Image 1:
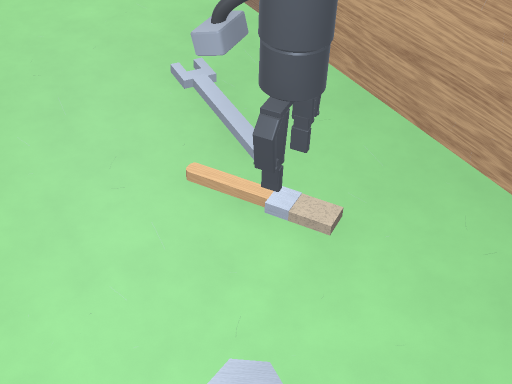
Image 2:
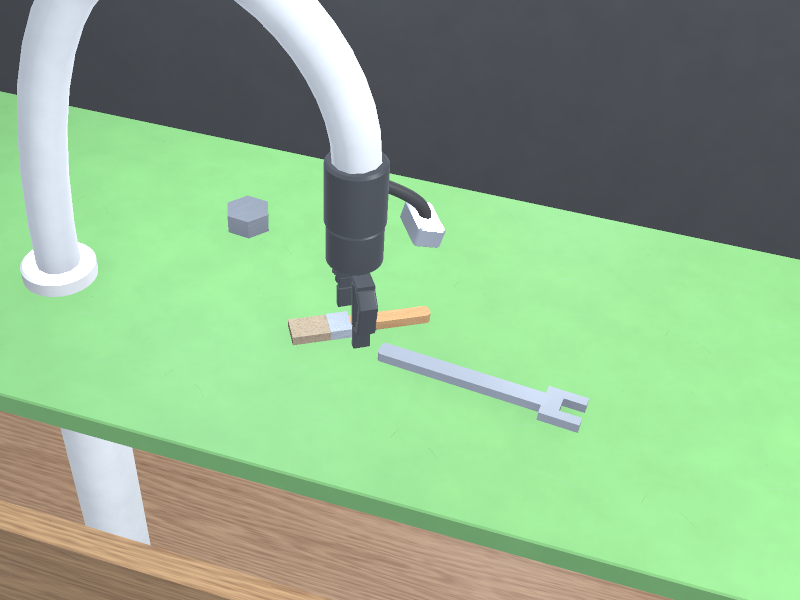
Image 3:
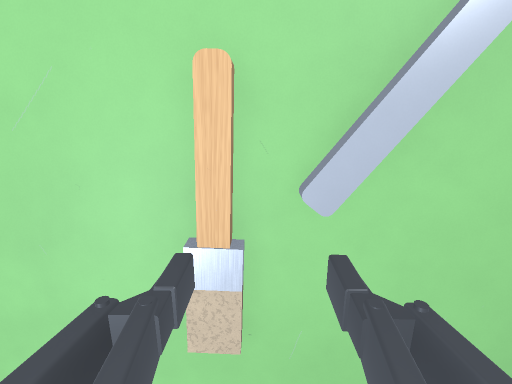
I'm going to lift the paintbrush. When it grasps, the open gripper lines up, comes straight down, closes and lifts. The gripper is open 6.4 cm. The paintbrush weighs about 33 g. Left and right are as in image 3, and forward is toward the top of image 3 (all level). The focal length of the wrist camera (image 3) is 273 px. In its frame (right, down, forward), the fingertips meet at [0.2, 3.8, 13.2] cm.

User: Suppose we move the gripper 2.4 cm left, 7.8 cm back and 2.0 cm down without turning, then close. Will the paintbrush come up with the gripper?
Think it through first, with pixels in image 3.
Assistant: Open fingertips: [170, 363] and [272, 365]
Their height above the table: 1.0 cm
Way in: clear.
Between the pads: nothing. They close 0.2 cm to the side of it.
Answer: No
